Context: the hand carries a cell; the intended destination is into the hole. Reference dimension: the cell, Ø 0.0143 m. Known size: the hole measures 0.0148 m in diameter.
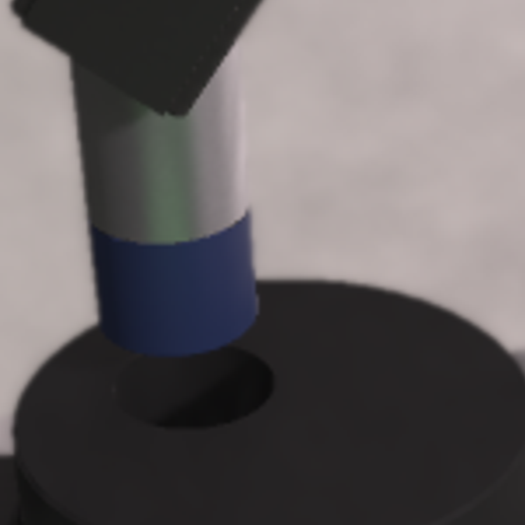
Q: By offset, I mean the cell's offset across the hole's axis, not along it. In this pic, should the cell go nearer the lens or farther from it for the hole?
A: Nearer
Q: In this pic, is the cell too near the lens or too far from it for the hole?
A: Too far
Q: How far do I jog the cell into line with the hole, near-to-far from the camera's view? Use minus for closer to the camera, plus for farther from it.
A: -1 mm
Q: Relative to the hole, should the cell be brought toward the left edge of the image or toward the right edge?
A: It should be brought toward the right edge.
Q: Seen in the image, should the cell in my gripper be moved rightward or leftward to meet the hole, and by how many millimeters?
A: Rightward, 1 mm
